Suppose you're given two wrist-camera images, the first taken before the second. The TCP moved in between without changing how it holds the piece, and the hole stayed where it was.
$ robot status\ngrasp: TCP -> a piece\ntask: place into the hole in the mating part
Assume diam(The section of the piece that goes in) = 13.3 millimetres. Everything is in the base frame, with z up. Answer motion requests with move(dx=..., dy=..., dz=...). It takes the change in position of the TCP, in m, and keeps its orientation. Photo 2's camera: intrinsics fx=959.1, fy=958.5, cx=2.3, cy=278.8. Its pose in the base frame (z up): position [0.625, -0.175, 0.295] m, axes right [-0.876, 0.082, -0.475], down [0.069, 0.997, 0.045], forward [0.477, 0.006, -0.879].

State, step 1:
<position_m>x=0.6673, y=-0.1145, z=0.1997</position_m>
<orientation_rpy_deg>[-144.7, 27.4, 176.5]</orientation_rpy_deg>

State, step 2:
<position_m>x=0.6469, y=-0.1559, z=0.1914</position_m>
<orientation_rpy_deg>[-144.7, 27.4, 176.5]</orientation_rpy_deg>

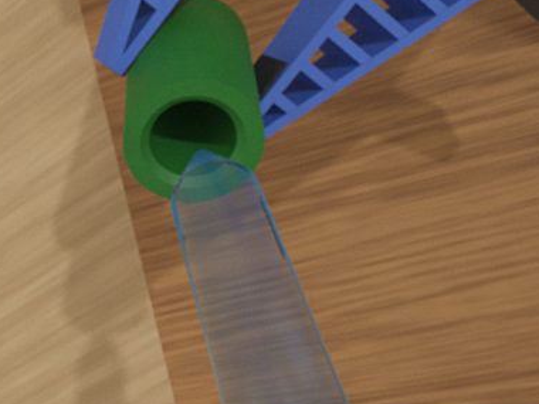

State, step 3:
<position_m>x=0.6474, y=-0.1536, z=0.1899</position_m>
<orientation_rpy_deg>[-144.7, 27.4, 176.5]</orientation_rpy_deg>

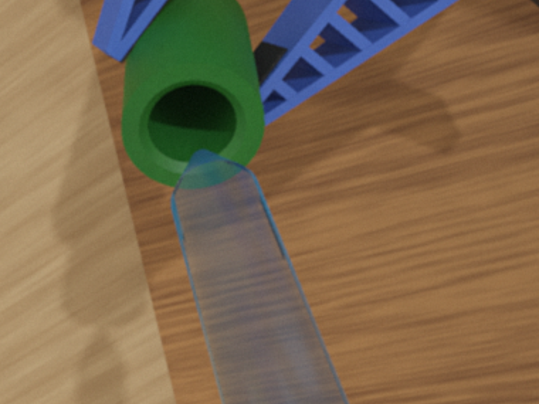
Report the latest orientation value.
[-144.7, 27.4, 176.5]

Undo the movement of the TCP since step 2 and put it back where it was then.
move(dx=-0.0005, dy=-0.0023, dz=0.0015)

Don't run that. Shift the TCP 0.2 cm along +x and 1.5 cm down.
move(dx=0.0020, dy=0.0000, dz=-0.0150)
